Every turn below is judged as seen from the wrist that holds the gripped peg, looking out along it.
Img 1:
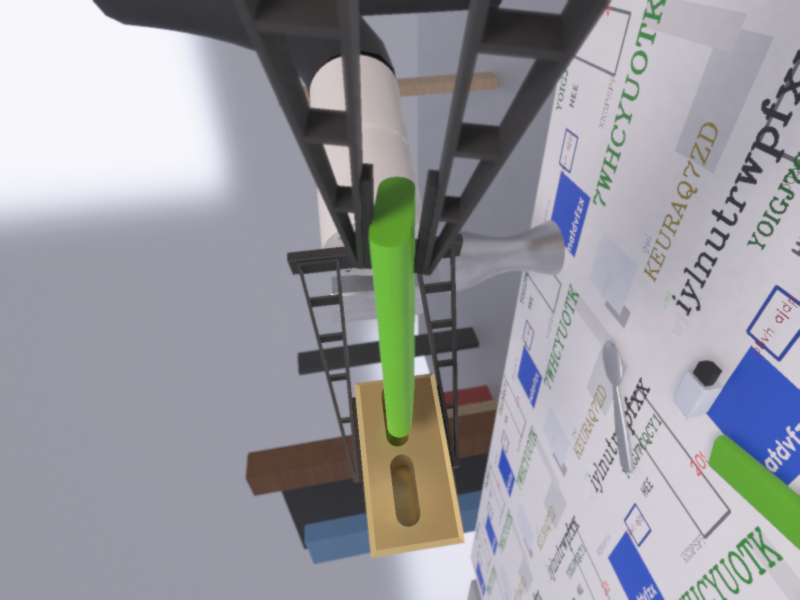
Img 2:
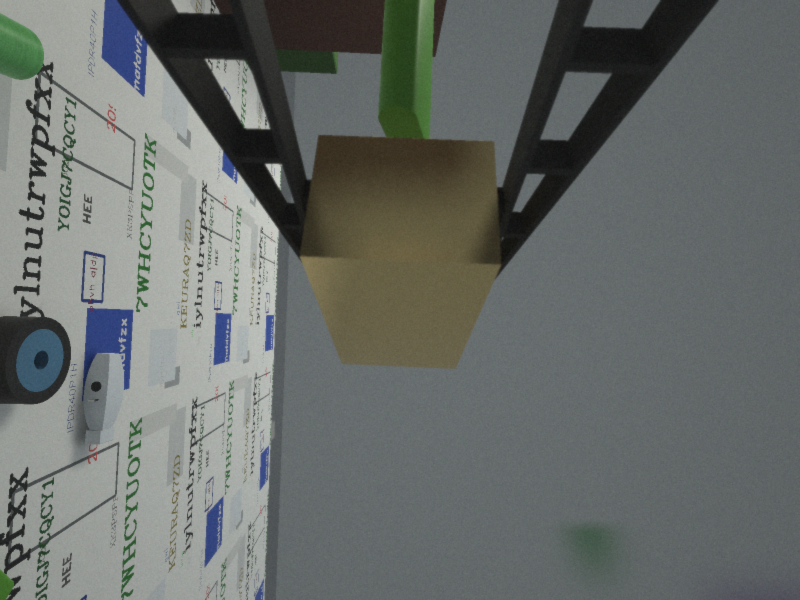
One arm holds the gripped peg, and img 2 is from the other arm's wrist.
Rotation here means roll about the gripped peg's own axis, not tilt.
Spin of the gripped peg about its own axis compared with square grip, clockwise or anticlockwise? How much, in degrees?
Clockwise, 1 deg
